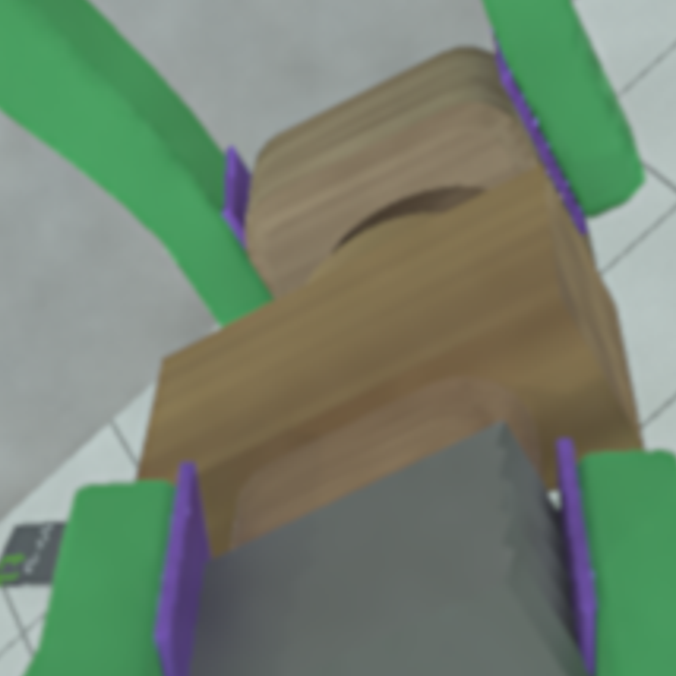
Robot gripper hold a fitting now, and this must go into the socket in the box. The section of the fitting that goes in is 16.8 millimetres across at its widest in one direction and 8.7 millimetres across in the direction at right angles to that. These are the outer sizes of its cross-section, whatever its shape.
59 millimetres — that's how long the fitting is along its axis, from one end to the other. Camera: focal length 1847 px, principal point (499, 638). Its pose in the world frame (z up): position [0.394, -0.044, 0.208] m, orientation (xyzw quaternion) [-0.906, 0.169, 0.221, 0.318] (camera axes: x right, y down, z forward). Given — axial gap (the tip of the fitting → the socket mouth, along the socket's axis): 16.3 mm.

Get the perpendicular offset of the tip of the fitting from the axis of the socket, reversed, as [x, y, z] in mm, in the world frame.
[-1.2, -1.4, -6.3]

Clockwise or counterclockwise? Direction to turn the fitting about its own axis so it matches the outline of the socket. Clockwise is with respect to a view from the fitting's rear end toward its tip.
clockwise

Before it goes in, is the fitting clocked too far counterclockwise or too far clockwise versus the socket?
counterclockwise

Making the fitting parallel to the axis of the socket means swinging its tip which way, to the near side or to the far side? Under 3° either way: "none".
none

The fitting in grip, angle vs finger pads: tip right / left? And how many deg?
right, 1°

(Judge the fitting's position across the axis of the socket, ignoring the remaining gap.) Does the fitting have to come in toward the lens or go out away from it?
out

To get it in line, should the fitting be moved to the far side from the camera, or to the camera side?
To the far side from the camera, 6.0 mm.

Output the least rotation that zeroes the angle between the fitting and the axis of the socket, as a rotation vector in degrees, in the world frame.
[1, 0, 0]

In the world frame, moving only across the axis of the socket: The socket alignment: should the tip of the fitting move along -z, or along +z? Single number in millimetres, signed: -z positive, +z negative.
6.3

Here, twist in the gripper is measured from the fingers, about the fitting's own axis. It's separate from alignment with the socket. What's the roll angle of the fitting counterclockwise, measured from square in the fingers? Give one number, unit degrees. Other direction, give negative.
25

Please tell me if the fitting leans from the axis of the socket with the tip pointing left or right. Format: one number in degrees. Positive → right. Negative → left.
1

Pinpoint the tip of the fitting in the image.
(389, 271)

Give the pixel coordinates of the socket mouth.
(417, 250)

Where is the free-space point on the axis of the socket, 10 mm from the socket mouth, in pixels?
(419, 300)

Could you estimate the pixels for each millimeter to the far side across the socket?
9.9

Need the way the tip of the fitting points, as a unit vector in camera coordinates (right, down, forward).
[-0.04, -0.60, 0.80]

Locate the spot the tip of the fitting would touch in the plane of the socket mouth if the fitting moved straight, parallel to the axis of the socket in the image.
(389, 189)

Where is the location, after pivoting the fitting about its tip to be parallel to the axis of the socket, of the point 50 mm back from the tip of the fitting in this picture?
(393, 639)
